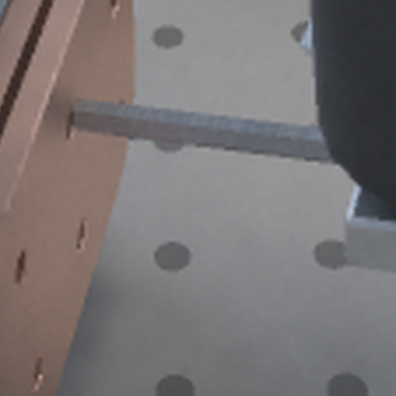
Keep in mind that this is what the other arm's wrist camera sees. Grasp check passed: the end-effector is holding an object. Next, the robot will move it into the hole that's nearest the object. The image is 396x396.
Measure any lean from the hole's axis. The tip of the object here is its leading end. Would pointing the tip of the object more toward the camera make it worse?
No
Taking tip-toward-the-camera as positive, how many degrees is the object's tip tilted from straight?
-7 degrees
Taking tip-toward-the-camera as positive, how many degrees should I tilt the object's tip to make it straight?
7 degrees
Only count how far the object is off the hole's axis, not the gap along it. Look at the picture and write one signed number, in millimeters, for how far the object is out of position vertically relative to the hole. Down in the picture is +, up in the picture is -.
-1.3 mm
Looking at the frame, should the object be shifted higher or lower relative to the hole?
Lower
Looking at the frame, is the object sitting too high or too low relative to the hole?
Too high
